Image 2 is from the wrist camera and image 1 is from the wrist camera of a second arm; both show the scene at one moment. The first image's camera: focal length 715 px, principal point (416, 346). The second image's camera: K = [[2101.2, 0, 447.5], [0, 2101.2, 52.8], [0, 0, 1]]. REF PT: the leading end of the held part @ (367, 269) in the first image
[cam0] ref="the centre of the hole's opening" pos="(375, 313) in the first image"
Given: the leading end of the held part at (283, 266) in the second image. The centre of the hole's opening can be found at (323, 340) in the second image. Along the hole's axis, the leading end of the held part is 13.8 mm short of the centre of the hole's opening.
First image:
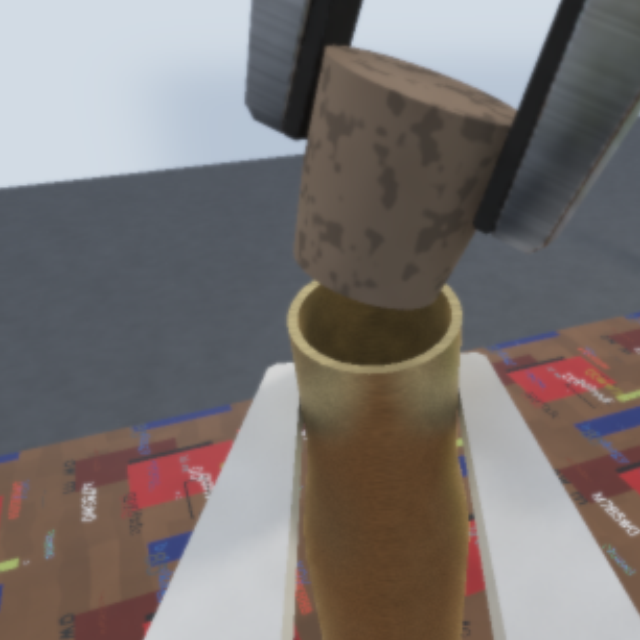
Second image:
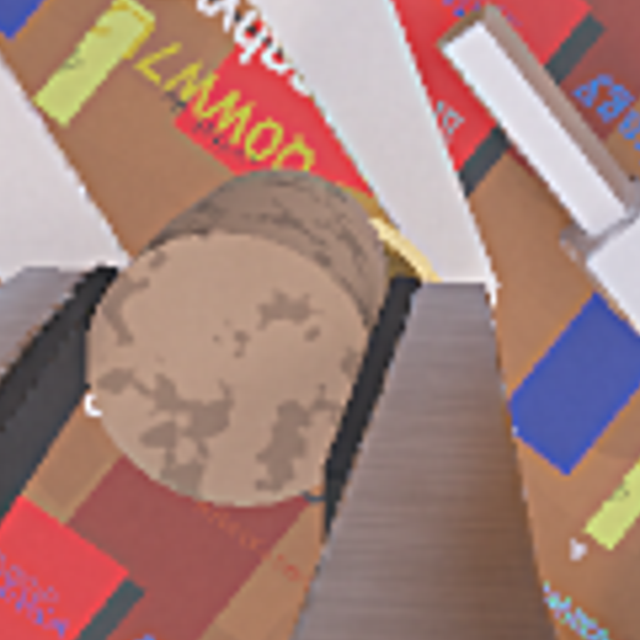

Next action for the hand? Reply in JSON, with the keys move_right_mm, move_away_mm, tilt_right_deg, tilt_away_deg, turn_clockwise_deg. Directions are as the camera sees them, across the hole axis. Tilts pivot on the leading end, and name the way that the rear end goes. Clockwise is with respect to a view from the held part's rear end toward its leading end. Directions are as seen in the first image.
{"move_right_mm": 0.7, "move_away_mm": 8.4, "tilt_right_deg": -20, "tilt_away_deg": -11, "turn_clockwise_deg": 0}
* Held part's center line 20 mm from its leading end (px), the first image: (419, 111)
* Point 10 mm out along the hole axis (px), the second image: (326, 347)
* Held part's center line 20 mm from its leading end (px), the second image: (237, 356)
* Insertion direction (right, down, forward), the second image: [-0.09, 0.08, 0.99]
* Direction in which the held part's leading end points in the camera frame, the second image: [0.11, -0.26, 0.96]
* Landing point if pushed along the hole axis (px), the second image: (282, 263)
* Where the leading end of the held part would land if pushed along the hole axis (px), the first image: (372, 352)
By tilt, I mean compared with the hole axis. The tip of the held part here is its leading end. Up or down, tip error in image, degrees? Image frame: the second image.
Up 20°
